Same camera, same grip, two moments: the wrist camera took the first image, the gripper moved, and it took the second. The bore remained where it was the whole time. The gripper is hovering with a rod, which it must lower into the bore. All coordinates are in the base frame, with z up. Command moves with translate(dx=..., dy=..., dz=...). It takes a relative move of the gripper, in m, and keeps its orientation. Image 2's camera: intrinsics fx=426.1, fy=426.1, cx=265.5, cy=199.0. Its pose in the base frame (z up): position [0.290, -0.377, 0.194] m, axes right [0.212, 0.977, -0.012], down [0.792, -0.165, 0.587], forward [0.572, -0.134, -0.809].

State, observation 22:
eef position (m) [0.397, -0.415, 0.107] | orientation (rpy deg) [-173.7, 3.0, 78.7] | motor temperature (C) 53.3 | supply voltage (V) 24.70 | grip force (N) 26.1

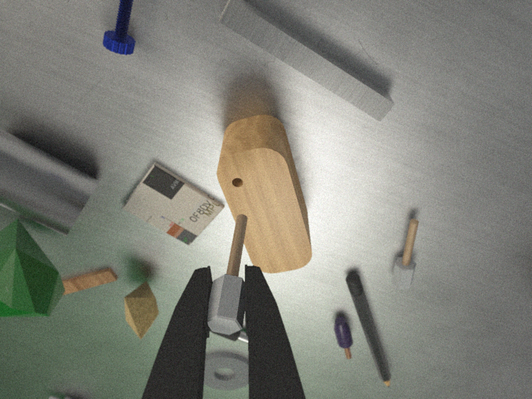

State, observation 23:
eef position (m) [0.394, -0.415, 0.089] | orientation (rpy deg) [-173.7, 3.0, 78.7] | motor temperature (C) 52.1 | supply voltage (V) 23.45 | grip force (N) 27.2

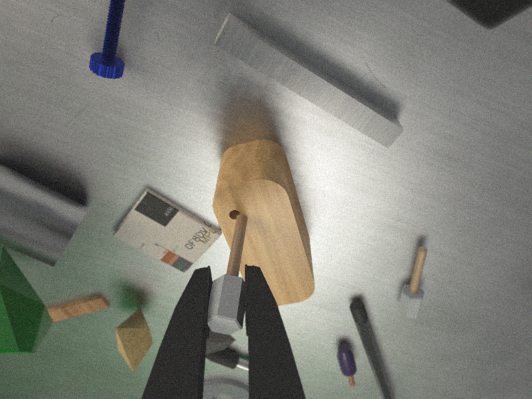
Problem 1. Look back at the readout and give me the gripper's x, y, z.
[0.394, -0.415, 0.089]

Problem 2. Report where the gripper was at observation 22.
[0.397, -0.415, 0.107]
